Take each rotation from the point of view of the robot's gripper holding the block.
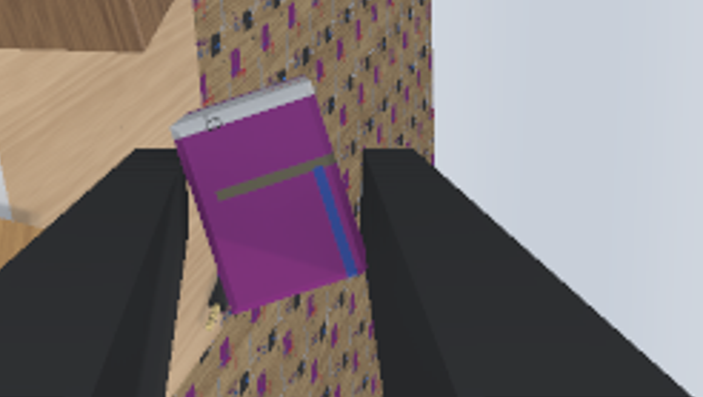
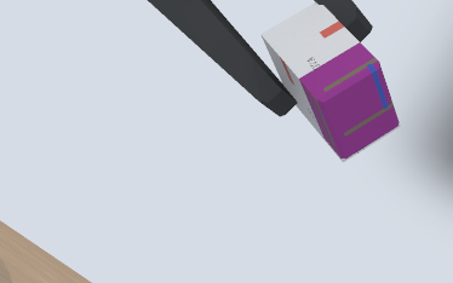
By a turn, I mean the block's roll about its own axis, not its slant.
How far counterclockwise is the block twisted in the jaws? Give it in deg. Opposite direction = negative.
18
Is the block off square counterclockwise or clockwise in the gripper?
Counterclockwise
